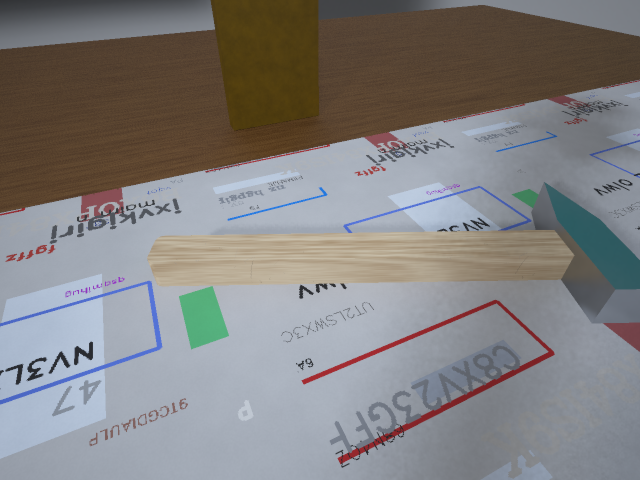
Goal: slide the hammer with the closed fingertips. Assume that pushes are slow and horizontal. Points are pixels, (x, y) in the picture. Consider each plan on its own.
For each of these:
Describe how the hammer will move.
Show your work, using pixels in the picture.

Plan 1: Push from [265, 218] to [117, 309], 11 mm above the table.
Center of mass: [553, 254]
Looking along the push, its line passes 145 mm right of the center of mass.
Pushing on the right turns it counterclockwise.
Answer: It slides, and turns counterclockwise by about 10° (seen from above).

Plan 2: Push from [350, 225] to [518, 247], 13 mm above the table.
Center of mass: [553, 254]
Looking along the push, its line passes 1 mm left of the center of mass.
The fingertip meets that side 76° from head-on, so it slides along it, and the force ends up right of the center of mass.
That turns it counterclockwise.
Answer: It slides, and turns counterclockwise by about 25° (seen from above).

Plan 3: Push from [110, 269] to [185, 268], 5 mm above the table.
Center of mass: [553, 254]
The line of the push goes through the center of mass.
That leaves almost no lever to turn it.
Answer: It slides along with almost no turn.

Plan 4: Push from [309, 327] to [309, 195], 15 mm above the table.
Center of mass: [553, 254]
Looking along the push, its line passes 134 mm left of the center of mass.
Pushing on the left turns it clockwise.
Answer: It slides, and turns clockwise by about 30° (seen from above).

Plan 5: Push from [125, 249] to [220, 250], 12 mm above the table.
Center of mass: [553, 254]
The line of the push goes through the center of mass.
That leaves almost no lever to turn it.
Answer: It slides along with almost no turn.

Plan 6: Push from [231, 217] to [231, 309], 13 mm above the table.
Center of mass: [553, 254]
Looking along the push, its line passes 174 mm right of the center of mass.
Pushing on the right turns it counterclockwise.
Answer: It slides, and turns counterclockwise by about 20° (seen from above).
